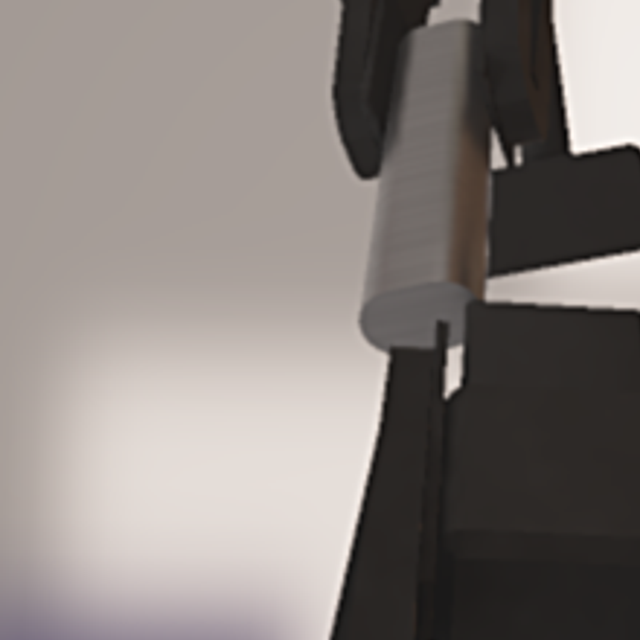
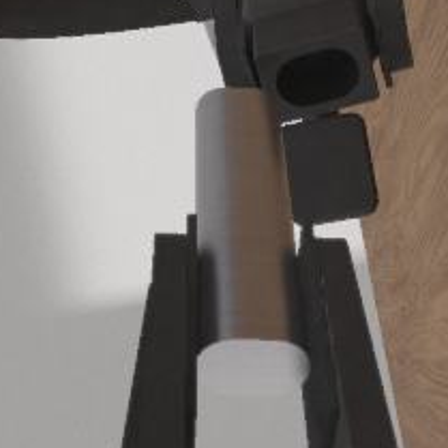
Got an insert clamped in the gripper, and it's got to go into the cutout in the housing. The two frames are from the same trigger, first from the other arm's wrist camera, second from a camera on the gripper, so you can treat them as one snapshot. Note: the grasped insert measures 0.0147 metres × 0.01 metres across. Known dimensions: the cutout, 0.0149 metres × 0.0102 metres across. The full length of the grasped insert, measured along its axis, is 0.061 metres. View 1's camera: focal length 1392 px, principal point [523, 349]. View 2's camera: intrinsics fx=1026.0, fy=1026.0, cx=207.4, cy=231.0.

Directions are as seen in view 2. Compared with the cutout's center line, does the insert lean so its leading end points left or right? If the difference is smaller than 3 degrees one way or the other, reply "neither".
neither
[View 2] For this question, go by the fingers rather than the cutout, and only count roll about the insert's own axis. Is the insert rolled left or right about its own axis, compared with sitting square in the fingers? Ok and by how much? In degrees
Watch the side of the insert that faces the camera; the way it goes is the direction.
0 degrees
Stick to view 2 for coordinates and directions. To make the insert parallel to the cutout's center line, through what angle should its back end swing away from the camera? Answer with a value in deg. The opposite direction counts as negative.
-3
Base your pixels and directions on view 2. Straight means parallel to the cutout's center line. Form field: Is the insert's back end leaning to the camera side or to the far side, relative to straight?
The back end leans 3° to the far side.
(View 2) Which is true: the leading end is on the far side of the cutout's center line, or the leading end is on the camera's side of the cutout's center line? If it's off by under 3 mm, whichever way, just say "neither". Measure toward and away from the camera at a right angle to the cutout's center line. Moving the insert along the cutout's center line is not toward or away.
neither
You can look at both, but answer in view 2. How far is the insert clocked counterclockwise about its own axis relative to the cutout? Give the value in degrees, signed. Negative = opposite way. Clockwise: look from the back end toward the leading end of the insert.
-20
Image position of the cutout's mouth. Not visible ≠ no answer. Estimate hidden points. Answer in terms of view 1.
[550, 356]
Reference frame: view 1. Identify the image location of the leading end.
[421, 319]
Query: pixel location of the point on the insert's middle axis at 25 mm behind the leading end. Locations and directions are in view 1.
[433, 193]
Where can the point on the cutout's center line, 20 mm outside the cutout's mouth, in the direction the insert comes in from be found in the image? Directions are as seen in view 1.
[547, 253]
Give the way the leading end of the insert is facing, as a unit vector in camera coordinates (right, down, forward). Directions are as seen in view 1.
[-0.01, 0.66, -0.75]
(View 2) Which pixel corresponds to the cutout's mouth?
[317, 78]
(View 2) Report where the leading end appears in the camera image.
[237, 112]
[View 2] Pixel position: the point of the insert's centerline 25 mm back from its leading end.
[242, 199]
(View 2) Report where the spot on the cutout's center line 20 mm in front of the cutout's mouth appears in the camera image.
[326, 136]
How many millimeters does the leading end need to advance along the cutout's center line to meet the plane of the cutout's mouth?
6.3 mm
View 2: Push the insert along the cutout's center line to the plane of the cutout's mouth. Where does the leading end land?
[236, 95]
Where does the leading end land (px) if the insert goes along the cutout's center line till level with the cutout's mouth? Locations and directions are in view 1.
[418, 354]
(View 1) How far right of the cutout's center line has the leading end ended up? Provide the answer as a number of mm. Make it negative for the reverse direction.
-14.6
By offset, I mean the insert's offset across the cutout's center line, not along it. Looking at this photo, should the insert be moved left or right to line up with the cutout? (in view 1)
It should be moved right.
